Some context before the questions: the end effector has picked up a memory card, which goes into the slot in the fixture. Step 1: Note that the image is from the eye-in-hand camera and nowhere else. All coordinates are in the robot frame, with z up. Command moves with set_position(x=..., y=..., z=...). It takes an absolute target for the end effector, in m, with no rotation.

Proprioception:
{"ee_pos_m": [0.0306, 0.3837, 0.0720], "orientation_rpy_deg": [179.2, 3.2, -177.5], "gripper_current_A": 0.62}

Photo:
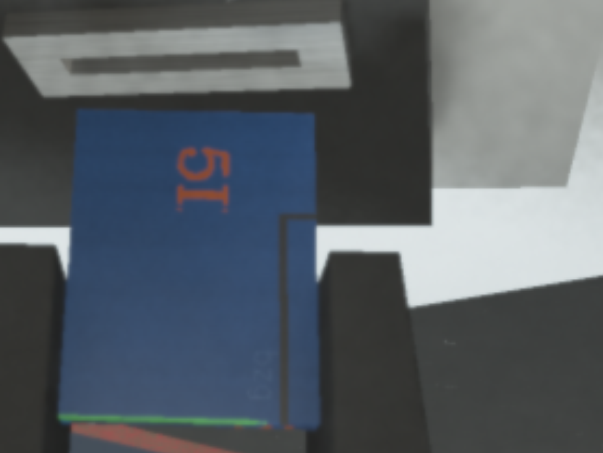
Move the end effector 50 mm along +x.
set_position(x=0.0806, y=0.3837, z=0.0720)
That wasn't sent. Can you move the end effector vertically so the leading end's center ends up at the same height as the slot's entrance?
set_position(x=0.0306, y=0.3837, z=0.0650)
